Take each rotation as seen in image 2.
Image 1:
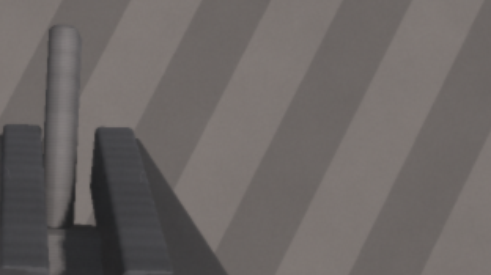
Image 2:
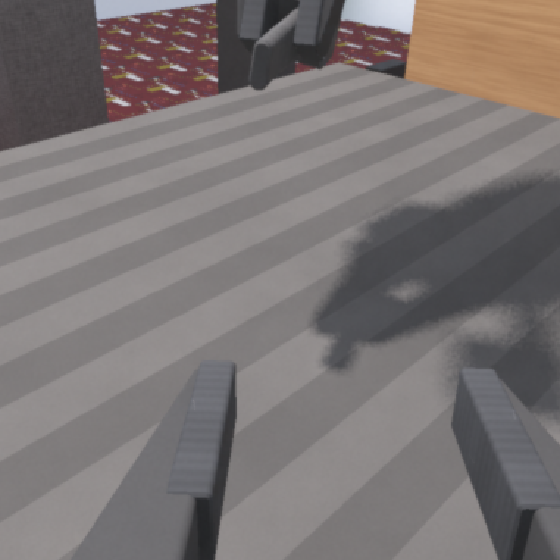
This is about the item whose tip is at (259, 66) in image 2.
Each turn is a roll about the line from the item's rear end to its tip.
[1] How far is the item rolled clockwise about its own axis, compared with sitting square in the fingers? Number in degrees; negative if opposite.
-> 10
